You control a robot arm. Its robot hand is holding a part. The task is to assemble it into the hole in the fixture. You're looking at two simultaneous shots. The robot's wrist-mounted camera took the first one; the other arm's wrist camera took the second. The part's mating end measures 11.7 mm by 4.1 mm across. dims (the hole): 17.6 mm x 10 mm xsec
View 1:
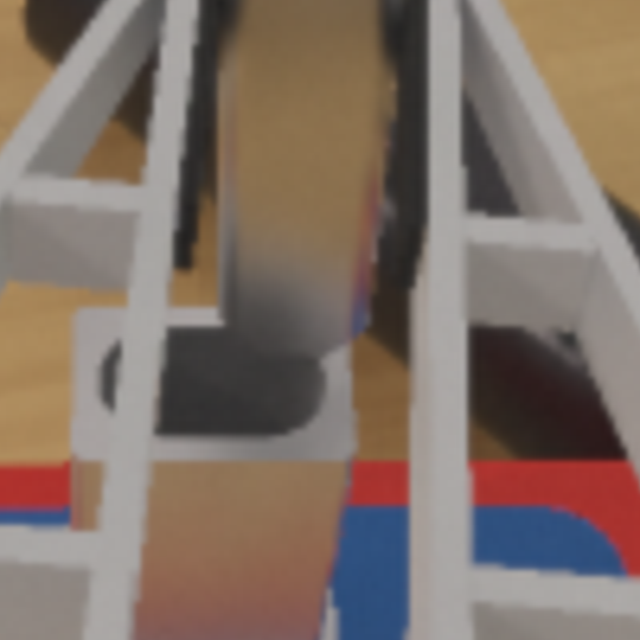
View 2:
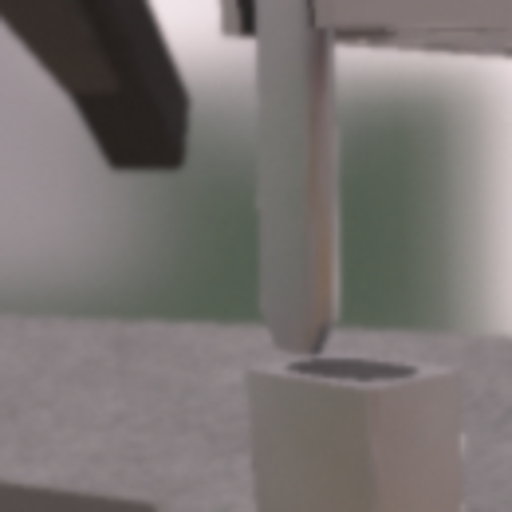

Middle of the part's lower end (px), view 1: (291,341)
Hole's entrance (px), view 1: (212,381)
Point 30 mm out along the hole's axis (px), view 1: (234,125)
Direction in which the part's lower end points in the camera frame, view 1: [-0.02, 0.68, 0.73]
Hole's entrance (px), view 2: (351,368)
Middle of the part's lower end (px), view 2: (298,351)
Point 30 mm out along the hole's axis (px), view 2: (337,86)
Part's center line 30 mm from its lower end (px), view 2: (295,71)
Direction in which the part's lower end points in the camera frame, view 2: [0.00, 0.95, 0.30]
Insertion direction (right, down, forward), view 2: [0.04, 0.96, 0.29]
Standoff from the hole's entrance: 2 mm
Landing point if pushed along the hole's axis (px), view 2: (299,366)
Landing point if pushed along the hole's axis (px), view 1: (289,355)
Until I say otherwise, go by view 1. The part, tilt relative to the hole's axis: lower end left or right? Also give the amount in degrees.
Right, 2°
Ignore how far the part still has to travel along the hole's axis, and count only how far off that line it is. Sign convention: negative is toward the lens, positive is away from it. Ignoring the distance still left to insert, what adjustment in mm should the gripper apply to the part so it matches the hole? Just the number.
-3
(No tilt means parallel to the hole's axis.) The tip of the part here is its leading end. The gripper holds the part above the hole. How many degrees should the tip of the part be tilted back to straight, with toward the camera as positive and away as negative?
+2°
